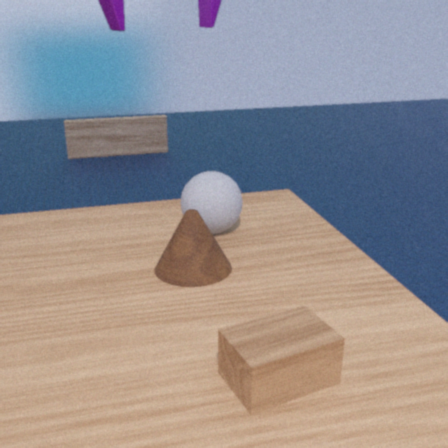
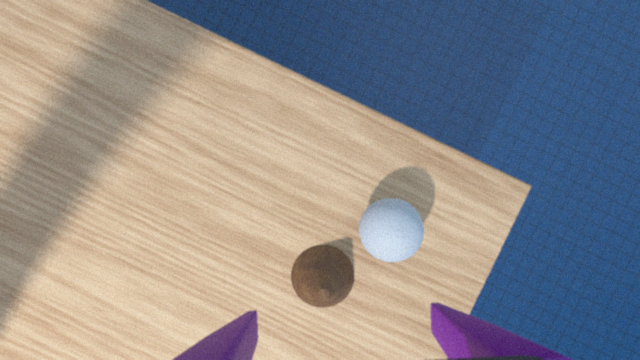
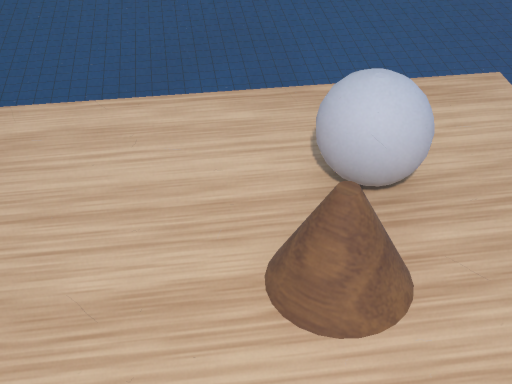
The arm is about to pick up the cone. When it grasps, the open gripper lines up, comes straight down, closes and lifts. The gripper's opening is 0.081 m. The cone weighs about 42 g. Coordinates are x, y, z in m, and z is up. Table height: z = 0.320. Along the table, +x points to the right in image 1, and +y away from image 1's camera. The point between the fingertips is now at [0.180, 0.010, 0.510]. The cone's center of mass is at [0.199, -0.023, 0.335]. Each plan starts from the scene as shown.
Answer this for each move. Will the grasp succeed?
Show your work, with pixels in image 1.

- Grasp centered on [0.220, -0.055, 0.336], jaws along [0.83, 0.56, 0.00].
Open fingertips: [171, 282] and [258, 255]
Their height above the table: 0.016 m
Way in: clear.
Between the pads: nothing. They close 0.007 m to the side of it.
Answer: No.

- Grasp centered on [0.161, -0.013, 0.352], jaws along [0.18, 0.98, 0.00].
Open fingertips: [131, 250] and [160, 213]
Their height above the table: 0.032 m
Way in: clear.
Between the pads: nothing. They close 0.016 m to the side of it.
Answer: No.
